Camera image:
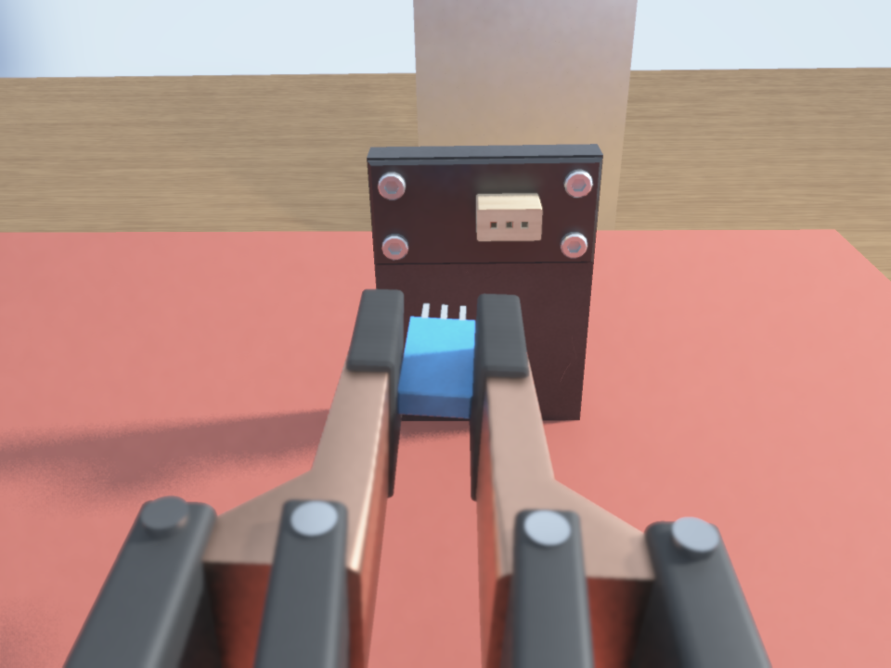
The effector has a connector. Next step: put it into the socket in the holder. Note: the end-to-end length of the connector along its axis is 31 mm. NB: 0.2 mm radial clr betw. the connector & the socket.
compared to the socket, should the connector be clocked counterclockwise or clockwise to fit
counterclockwise

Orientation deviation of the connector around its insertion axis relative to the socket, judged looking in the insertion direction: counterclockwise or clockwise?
clockwise

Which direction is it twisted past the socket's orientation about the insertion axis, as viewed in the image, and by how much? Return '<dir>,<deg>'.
clockwise,3

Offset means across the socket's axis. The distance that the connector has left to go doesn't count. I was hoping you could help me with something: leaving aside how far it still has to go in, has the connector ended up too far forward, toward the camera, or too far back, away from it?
back

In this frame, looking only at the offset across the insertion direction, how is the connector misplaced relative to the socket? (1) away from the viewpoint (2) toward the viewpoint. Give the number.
1

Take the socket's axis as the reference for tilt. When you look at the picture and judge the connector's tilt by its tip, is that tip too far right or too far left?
The tip is too far right.

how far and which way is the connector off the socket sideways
14 mm left
